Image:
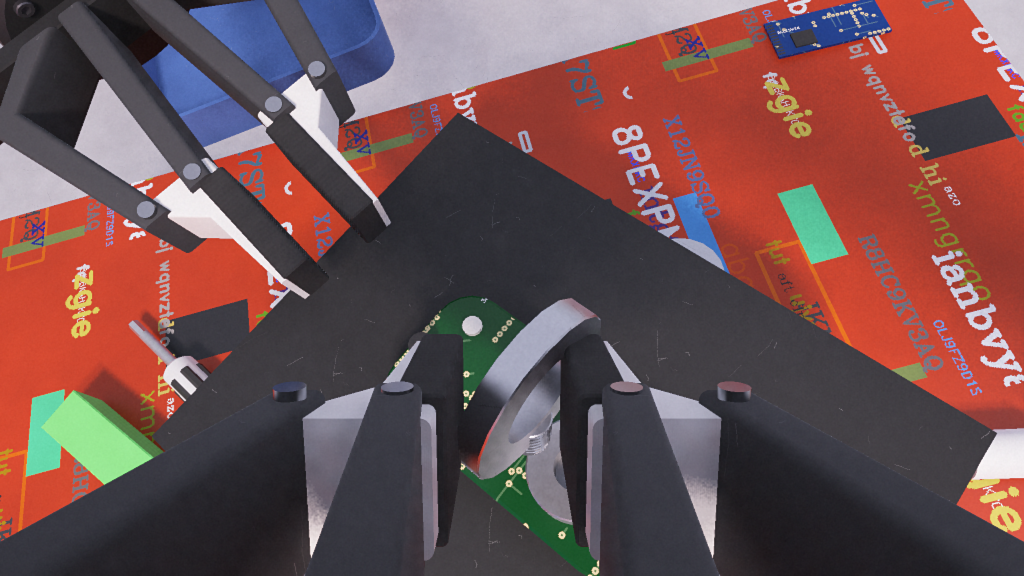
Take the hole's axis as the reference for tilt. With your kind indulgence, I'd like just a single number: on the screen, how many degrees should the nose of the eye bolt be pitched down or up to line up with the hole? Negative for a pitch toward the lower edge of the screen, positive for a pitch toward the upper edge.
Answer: +10°
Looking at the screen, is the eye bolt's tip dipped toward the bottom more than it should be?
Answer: Yes
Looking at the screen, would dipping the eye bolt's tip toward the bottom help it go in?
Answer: No
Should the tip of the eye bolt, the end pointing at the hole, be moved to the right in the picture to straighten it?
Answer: Yes
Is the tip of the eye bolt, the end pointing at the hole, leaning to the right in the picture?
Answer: No
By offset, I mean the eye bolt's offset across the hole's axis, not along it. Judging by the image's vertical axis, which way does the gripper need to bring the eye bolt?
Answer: Down
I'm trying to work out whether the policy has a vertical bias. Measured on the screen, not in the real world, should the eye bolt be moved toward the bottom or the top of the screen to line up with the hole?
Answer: Bottom
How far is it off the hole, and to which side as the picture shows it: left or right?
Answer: 9.5 mm to the left
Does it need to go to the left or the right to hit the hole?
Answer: right
